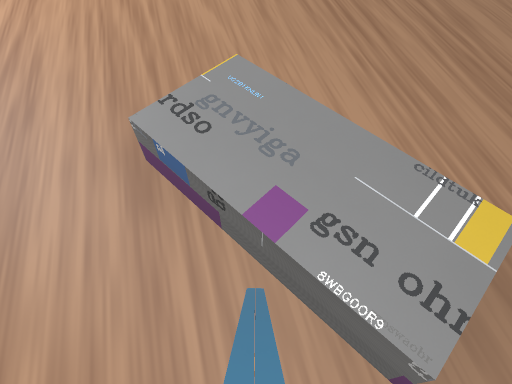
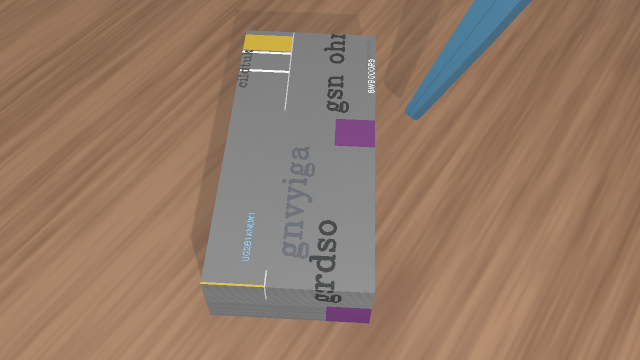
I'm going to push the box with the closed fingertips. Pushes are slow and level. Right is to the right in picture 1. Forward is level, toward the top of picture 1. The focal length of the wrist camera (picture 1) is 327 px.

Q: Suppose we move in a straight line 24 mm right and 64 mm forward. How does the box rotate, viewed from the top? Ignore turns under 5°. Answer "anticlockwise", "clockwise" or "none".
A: none
